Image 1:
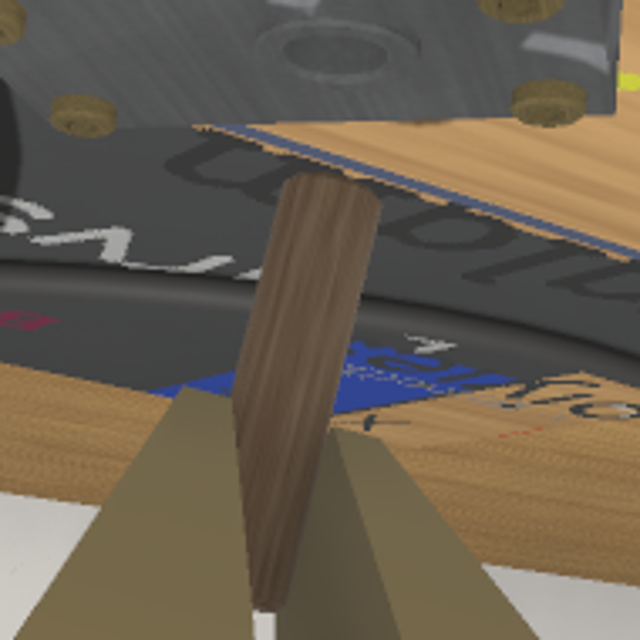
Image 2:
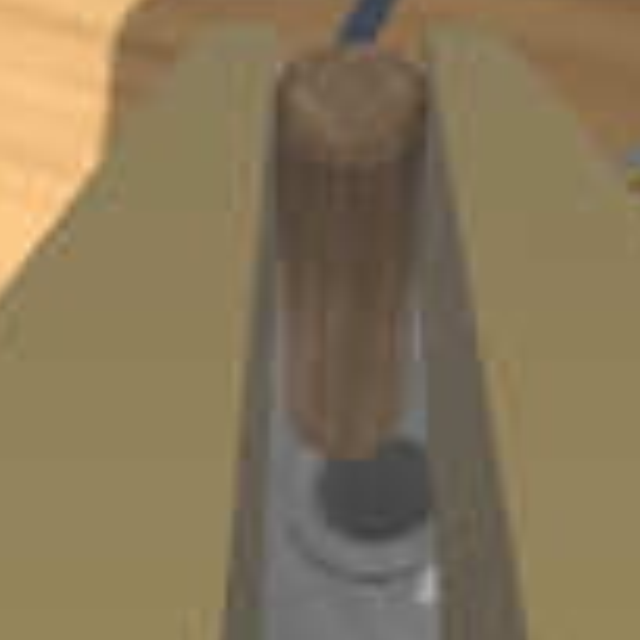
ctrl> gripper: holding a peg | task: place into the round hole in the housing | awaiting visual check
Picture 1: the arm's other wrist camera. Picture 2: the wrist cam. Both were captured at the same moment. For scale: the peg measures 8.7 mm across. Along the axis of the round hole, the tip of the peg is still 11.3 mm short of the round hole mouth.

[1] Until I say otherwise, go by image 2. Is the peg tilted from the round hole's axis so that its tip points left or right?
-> Left
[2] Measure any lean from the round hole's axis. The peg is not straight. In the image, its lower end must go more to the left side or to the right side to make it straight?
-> right
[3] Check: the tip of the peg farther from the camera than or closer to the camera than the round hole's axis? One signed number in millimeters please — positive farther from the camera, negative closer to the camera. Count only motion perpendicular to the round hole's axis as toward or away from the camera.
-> 0.4
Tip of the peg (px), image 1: [333, 188]
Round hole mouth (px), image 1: [335, 60]
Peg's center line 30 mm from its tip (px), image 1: [251, 525]
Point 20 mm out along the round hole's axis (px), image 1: [315, 284]
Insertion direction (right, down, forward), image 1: [0.09, -0.99, 0.12]
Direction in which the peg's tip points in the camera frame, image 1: [0.24, -0.96, 0.13]
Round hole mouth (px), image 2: [376, 482]
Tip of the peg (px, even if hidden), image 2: [343, 408]
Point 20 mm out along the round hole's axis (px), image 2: [339, 349]
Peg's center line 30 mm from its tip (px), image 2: [350, 162]
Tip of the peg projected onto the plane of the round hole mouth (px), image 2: [364, 480]
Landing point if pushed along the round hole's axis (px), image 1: [344, 62]
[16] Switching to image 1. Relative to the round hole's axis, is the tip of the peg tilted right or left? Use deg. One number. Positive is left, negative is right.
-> -8
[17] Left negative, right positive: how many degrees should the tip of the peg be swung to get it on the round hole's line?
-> -8°
